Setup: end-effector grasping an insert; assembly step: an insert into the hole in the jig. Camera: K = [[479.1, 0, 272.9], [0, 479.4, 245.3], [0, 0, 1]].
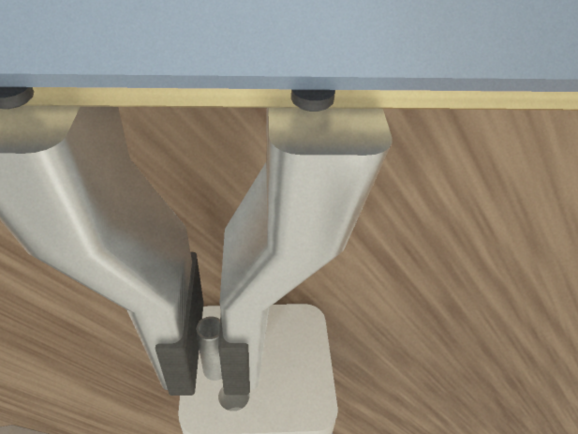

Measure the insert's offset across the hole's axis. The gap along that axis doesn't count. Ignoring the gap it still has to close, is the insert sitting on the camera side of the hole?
No
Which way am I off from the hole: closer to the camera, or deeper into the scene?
Deeper into the scene.
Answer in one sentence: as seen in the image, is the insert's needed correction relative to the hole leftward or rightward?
Its needed correction is rightward.
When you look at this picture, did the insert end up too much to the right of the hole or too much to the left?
left
